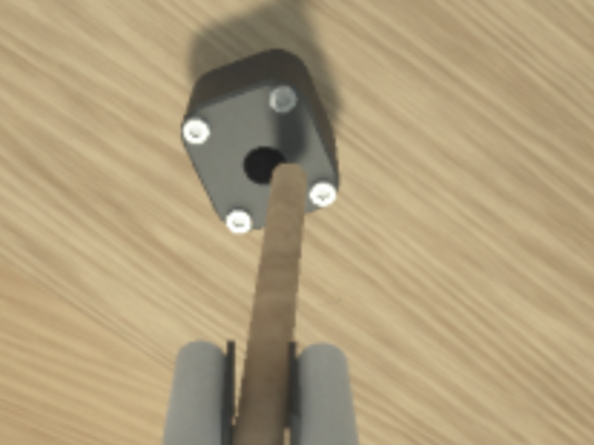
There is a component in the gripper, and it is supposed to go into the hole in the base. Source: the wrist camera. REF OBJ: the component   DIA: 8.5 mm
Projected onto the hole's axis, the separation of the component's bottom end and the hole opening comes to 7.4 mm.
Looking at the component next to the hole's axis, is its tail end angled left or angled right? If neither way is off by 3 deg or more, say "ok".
left

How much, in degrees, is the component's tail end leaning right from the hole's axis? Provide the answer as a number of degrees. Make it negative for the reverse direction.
-3.6

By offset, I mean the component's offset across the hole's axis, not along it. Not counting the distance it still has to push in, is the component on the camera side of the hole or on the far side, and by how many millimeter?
On the camera side, 1 mm.

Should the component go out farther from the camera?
Yes

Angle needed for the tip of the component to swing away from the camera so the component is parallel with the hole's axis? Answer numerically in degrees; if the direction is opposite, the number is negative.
7.2

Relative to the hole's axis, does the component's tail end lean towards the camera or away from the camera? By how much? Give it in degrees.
away, 7.2 deg

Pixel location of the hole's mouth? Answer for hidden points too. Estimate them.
(264, 166)

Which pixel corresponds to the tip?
(289, 177)

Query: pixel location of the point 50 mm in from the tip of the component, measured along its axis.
(270, 342)

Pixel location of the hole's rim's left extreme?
(243, 164)

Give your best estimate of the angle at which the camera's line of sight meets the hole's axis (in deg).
28.8 deg

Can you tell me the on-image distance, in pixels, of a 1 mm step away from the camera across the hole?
3.5

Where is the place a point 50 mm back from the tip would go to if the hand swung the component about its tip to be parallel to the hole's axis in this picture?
(288, 316)

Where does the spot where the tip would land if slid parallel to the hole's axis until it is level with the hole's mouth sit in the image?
(289, 162)

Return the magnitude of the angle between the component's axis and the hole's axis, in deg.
8.1 deg
